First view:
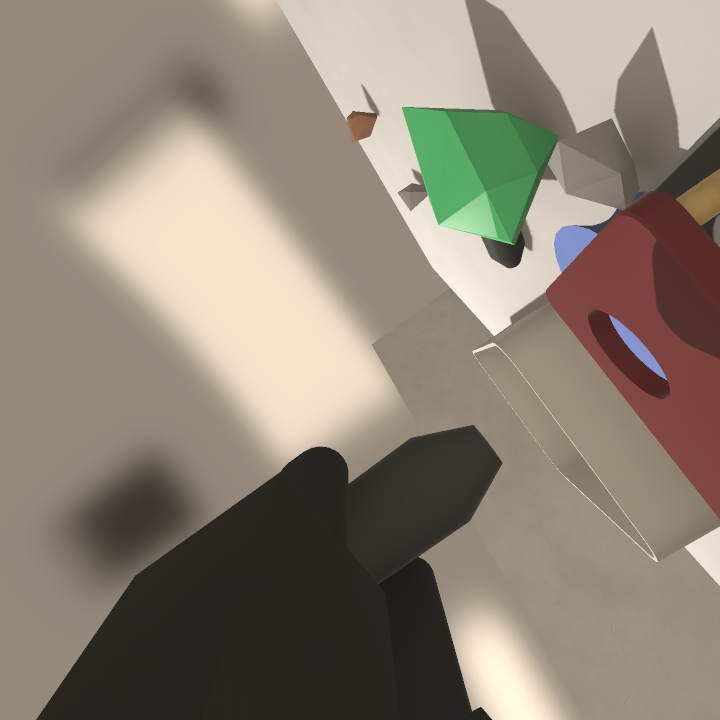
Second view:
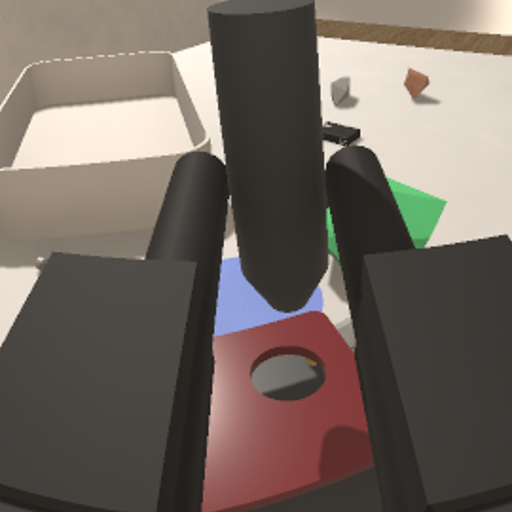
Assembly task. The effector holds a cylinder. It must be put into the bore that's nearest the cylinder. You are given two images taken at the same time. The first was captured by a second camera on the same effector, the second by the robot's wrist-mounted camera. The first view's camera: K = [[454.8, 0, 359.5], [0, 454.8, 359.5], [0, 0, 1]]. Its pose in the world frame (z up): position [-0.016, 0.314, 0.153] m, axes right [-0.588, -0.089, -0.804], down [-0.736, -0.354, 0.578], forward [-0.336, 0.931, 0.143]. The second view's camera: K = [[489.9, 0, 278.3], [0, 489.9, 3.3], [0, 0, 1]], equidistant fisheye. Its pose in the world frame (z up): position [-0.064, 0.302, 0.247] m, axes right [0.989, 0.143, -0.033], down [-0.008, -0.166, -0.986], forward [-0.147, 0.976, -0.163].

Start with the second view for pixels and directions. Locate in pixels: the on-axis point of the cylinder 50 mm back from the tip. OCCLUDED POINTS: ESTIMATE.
x=271, y=126
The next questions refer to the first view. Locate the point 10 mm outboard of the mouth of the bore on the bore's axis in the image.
x=583, y=381
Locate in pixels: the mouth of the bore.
x=626, y=354
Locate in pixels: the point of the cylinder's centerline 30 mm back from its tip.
x=378, y=521
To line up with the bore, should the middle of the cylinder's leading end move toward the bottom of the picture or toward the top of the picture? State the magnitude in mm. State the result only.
0 mm
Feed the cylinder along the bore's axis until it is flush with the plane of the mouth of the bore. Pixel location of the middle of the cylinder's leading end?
x=627, y=352
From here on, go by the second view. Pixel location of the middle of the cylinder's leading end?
x=288, y=299
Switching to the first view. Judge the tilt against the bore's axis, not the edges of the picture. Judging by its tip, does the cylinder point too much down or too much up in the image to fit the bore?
up
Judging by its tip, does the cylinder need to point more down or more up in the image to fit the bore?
down
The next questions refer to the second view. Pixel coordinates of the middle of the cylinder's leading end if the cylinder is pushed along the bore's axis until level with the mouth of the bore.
x=291, y=375
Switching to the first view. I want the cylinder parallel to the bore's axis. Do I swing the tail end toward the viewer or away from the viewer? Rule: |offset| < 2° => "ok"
ok
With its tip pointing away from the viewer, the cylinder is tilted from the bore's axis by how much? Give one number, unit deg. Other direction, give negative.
-1
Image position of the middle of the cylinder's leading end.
x=487, y=443
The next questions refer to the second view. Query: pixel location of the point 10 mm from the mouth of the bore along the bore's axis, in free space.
x=287, y=352
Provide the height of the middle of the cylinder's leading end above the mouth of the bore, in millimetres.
34 mm
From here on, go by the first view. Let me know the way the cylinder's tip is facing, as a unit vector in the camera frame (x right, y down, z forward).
[0.78, -0.61, -0.15]
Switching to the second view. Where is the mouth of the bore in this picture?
x=288, y=372
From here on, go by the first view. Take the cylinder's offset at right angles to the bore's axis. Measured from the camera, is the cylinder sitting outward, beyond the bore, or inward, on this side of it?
Inward
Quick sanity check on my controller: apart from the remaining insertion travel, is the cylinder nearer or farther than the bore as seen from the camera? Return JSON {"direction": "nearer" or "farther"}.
{"direction": "nearer"}
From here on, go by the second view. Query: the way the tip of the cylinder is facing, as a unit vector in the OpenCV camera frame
[0.08, 0.98, 0.16]
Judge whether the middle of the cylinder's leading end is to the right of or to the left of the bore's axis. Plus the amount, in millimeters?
right, 1 mm
